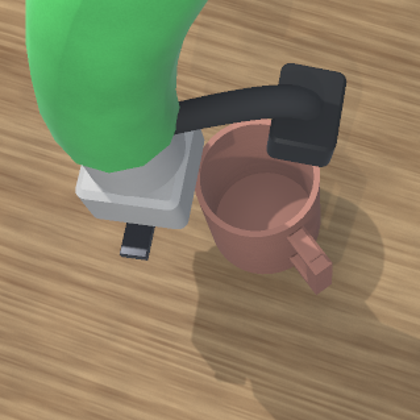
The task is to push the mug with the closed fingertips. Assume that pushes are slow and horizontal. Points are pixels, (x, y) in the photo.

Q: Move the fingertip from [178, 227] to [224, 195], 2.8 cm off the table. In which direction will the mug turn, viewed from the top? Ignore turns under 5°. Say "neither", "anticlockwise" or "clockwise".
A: clockwise
